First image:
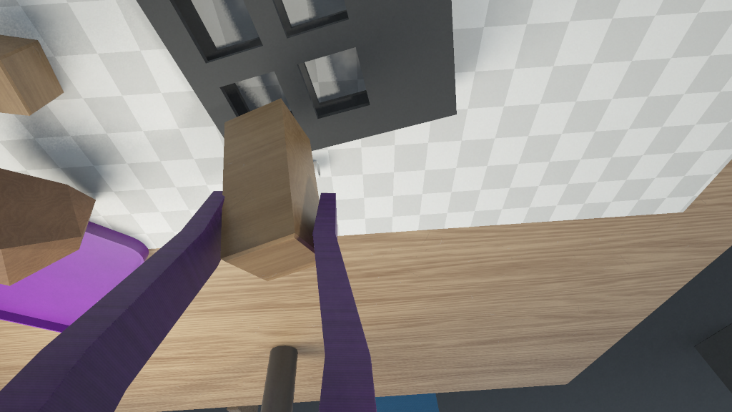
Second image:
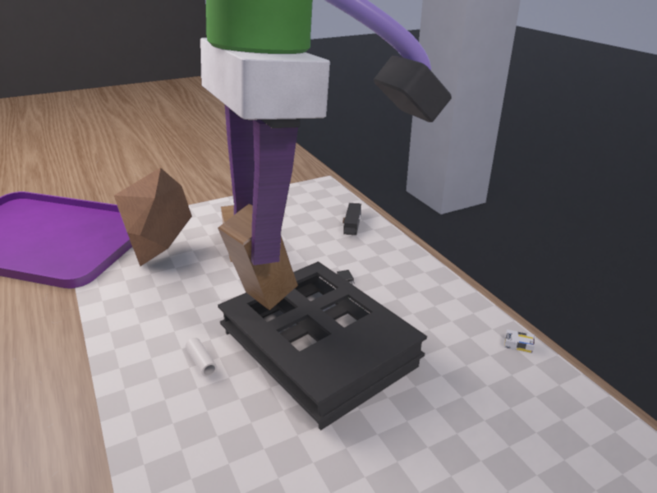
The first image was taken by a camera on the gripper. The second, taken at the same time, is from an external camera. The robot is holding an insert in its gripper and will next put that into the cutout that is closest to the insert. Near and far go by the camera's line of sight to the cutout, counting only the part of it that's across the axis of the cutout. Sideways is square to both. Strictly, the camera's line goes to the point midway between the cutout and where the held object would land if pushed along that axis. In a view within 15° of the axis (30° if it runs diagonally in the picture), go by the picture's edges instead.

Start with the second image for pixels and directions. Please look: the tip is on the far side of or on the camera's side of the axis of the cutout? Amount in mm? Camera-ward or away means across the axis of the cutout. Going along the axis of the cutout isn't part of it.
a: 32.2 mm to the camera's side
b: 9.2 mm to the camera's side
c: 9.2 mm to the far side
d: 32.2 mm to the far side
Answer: b
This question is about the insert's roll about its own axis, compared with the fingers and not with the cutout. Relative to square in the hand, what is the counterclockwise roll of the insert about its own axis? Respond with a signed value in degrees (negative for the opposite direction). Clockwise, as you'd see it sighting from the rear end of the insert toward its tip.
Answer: 18
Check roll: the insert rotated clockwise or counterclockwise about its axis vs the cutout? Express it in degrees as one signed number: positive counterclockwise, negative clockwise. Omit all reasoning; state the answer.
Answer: 6
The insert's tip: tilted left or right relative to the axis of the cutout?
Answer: right
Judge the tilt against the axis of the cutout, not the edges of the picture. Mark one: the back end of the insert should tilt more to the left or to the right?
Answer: right
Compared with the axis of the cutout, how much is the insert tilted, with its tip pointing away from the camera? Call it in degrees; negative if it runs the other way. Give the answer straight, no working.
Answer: 13
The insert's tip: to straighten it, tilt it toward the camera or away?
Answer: Toward, by 13°.
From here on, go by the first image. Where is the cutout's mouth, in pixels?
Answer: (260, 106)
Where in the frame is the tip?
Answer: (269, 130)
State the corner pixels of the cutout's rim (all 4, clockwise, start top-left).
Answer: (219, 87), (274, 71), (297, 124), (248, 137)
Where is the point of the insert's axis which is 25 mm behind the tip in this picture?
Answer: (272, 164)
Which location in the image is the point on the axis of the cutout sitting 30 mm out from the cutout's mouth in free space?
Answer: (250, 132)
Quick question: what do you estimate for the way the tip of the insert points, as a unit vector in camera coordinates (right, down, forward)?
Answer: [-0.20, -0.84, 0.50]
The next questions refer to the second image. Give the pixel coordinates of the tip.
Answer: (271, 289)
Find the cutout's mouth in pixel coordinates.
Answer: (272, 305)
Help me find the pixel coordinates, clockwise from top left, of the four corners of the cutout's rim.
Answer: (246, 303), (277, 289), (298, 306), (267, 321)
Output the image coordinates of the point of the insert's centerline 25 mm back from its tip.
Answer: (264, 270)
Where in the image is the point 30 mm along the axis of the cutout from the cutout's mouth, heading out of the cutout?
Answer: (270, 277)
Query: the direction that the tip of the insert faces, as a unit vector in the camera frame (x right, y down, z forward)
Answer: [0.17, 0.69, 0.70]
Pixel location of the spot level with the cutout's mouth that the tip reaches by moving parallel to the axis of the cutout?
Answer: (273, 311)
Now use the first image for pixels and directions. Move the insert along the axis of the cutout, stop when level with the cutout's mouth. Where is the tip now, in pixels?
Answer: (276, 110)
